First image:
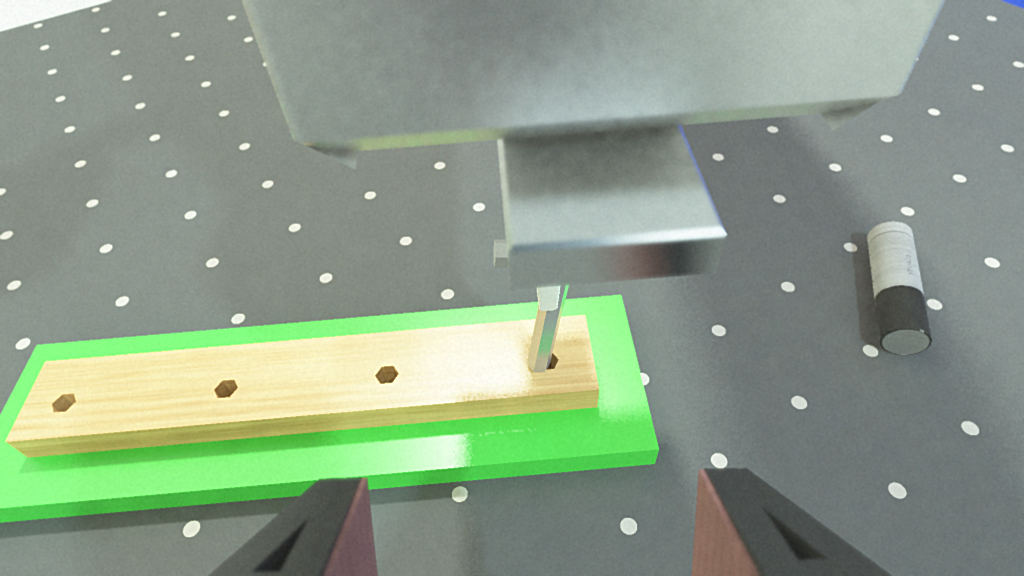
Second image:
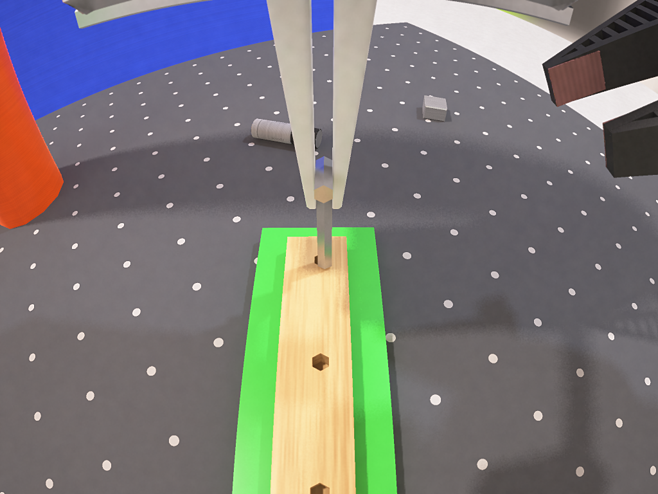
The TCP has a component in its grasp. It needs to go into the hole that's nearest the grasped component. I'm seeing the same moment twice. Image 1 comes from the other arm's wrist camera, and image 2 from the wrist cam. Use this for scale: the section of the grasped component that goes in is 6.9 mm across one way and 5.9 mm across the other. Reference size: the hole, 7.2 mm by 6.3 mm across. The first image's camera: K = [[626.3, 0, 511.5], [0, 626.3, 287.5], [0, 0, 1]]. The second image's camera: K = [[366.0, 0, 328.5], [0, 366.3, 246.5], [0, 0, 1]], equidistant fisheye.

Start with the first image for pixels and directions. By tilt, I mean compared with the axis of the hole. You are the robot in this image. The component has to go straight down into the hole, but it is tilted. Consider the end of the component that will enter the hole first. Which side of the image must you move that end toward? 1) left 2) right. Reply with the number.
2
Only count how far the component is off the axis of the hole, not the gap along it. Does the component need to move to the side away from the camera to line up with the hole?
Yes
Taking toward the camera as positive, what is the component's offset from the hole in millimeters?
1.7 mm
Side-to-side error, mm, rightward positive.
-2.6 mm
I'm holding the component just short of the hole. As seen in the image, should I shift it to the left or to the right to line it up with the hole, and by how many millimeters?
To the right, 2.6 mm
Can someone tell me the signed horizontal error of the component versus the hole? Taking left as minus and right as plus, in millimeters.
-2.6 mm
